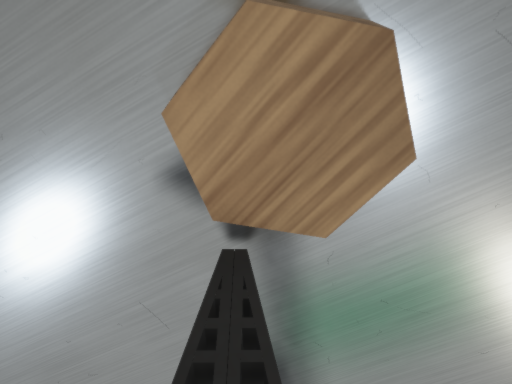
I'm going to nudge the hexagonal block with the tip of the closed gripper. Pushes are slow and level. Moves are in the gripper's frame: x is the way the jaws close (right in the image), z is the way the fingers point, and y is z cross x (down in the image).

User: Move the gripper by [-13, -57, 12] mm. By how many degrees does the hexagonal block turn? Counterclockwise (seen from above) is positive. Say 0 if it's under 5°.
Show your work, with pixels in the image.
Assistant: The push goes from [235, 260] to [183, 100].
In the image, it goes mostly up.
The center of mass is at [289, 123].
The push's line passes left of the center of mass.
Pushing up, left of the center of mass, turns it clockwise.
Answer: -44

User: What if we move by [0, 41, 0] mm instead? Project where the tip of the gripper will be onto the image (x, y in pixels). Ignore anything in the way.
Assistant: [240, 323]

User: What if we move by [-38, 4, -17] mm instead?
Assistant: [118, 310]

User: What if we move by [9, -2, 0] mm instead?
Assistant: [261, 256]

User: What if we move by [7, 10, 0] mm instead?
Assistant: [256, 277]

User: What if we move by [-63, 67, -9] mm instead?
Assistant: [102, 373]
